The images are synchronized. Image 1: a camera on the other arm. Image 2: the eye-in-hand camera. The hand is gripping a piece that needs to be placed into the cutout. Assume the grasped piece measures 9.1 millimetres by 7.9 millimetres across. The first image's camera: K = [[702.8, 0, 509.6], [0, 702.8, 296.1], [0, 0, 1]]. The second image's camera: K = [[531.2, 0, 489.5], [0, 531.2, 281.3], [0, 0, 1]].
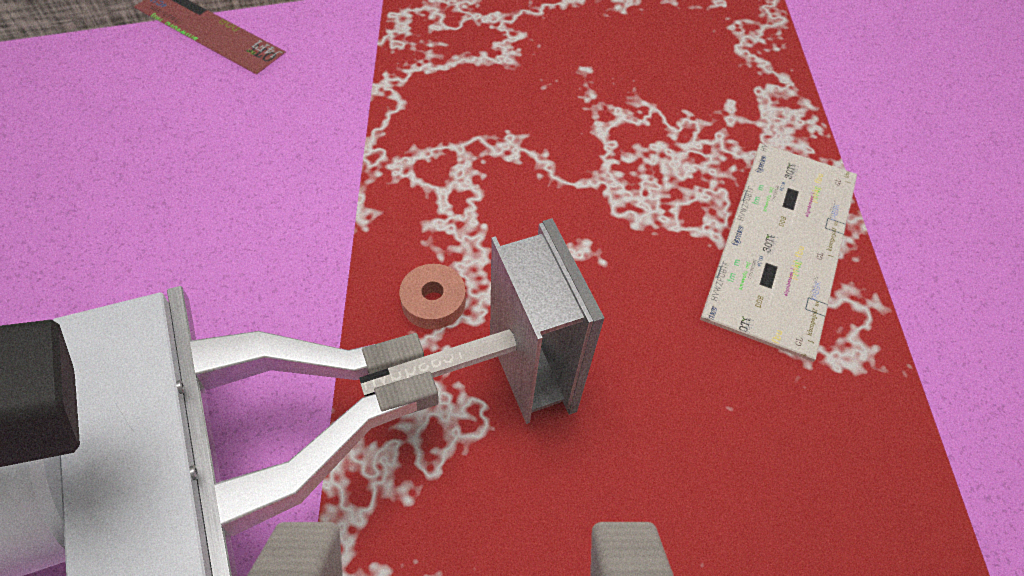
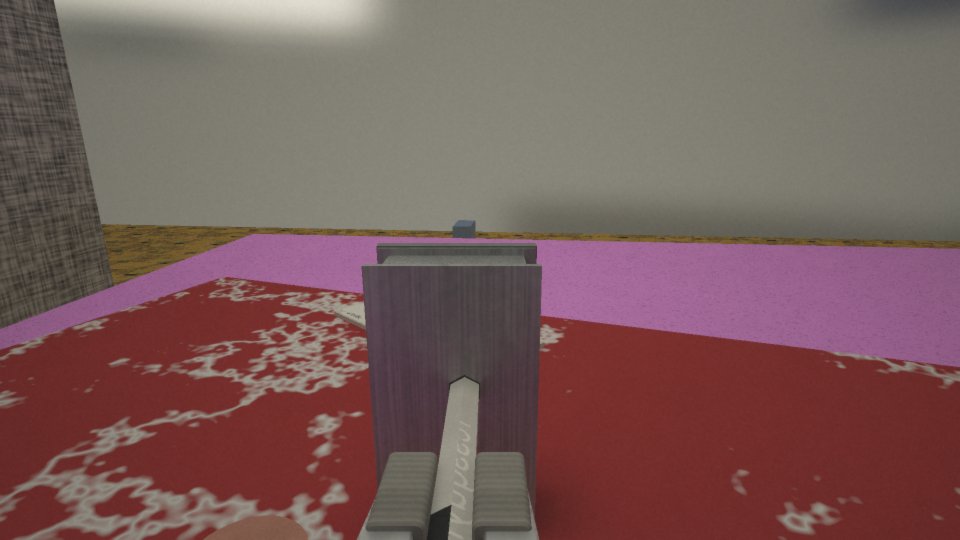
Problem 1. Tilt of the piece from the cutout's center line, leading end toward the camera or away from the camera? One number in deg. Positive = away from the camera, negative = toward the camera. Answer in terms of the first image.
0.0
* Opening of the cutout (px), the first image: (513, 339)
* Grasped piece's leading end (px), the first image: (512, 339)
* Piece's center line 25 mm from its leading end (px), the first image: (454, 358)
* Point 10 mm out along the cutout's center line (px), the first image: (490, 346)
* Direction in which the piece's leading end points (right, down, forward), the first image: [0.93, -0.29, 0.21]
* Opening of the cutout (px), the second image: (464, 391)
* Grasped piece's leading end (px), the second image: (464, 391)
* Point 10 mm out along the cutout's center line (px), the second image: (462, 409)
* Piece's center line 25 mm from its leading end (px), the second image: (459, 443)
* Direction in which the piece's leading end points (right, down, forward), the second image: [0.00, -0.29, 0.96]
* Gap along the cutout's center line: 0.2 mm
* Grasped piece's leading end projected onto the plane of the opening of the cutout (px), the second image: (464, 391)
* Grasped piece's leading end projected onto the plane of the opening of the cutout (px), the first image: (513, 339)
